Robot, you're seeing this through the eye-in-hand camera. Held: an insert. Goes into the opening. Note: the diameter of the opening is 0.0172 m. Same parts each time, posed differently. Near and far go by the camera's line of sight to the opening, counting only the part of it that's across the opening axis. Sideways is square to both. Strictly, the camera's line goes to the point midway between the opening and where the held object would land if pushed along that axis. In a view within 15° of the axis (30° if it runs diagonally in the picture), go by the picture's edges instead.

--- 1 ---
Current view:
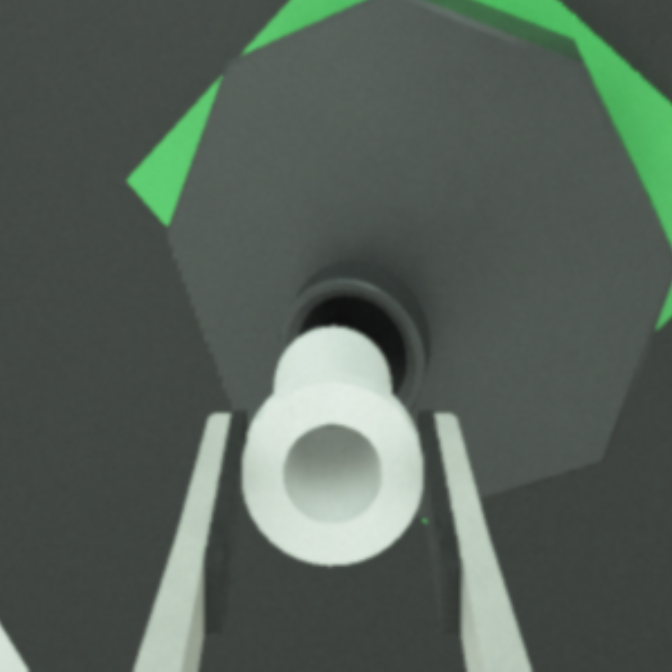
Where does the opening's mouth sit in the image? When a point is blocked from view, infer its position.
(349, 358)

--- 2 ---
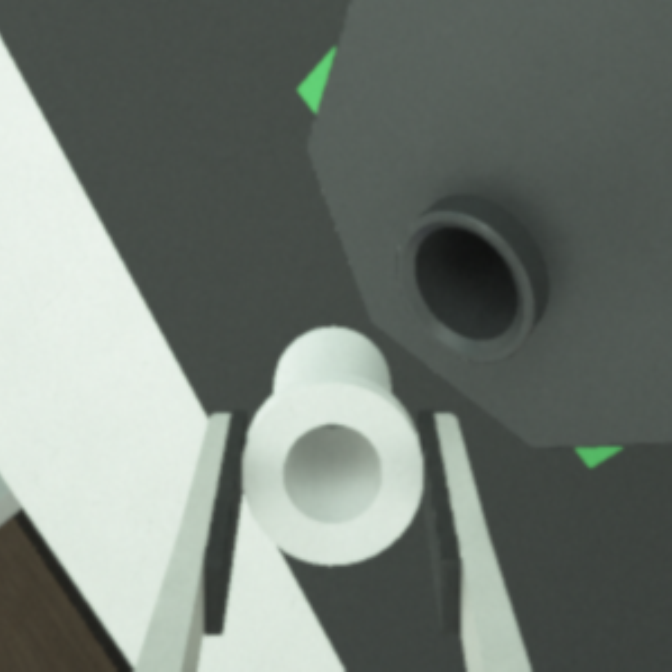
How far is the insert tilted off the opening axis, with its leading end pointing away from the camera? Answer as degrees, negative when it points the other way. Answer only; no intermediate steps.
24
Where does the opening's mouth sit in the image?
(460, 287)

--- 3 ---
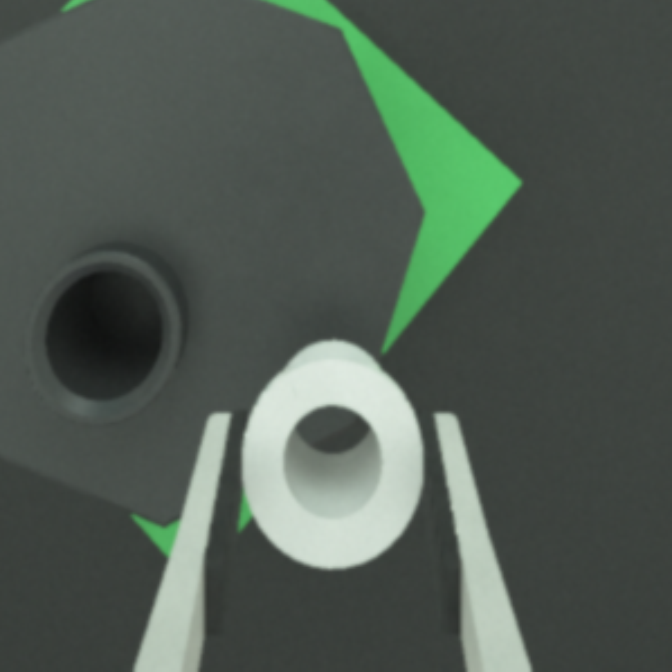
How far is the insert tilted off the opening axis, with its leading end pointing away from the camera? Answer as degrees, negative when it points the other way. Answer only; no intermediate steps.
0
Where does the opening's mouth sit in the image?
(101, 337)

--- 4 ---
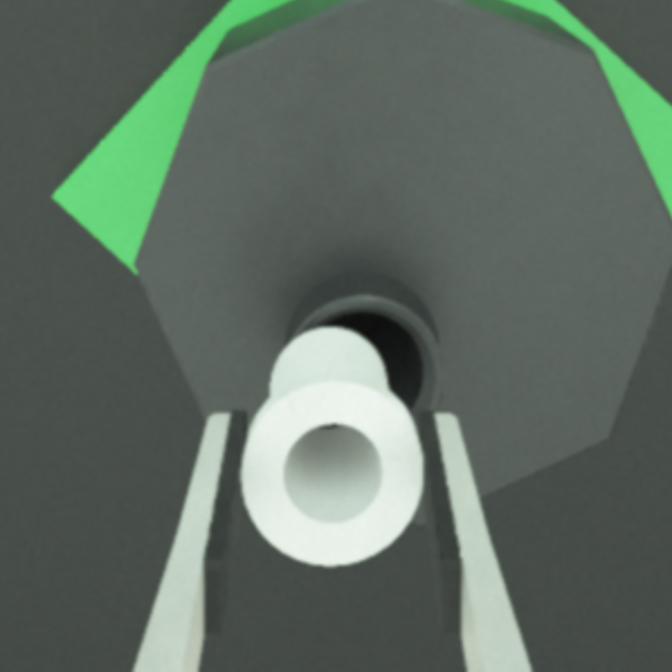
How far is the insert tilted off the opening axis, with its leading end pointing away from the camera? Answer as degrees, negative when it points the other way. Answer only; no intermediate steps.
1
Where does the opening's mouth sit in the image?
(363, 378)

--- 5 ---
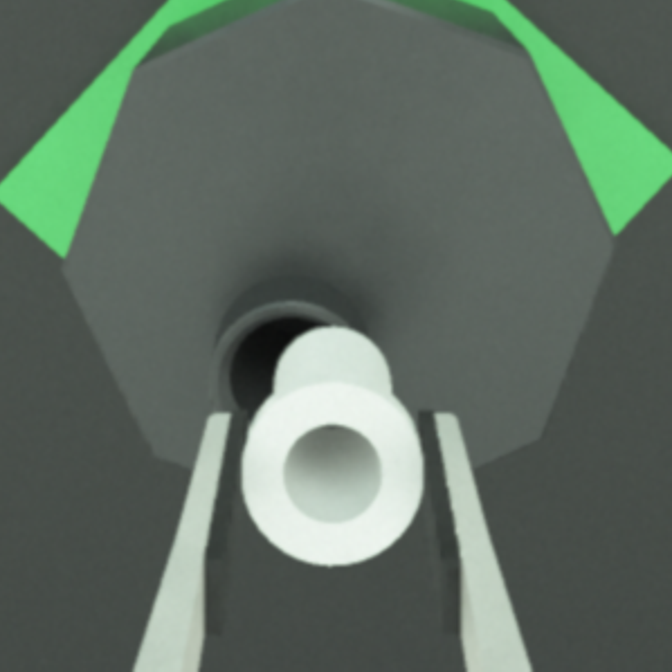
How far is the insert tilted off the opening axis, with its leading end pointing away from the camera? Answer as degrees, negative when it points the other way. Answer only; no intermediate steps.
2
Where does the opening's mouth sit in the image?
(290, 383)
